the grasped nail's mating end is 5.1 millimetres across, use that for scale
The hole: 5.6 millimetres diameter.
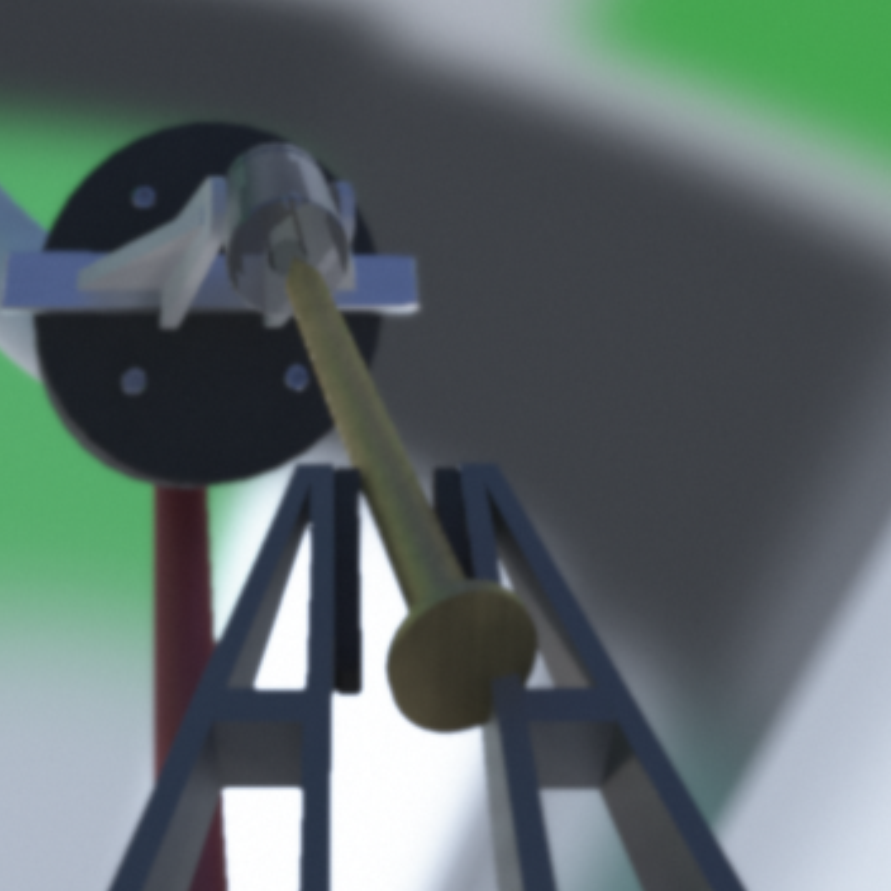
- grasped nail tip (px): [294, 259]
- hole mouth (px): [288, 258]
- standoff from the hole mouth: 3 mm
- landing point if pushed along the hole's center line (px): [292, 251]
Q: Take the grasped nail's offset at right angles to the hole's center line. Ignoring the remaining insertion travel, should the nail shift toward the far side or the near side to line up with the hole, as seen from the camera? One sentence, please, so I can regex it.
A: It should shift toward the far side.
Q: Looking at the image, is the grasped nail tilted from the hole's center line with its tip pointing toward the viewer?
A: yes
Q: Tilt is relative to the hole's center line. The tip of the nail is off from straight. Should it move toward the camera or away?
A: away
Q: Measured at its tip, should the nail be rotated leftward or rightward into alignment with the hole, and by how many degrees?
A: Rightward, 5°
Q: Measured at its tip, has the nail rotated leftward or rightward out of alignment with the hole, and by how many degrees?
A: Leftward, 5°
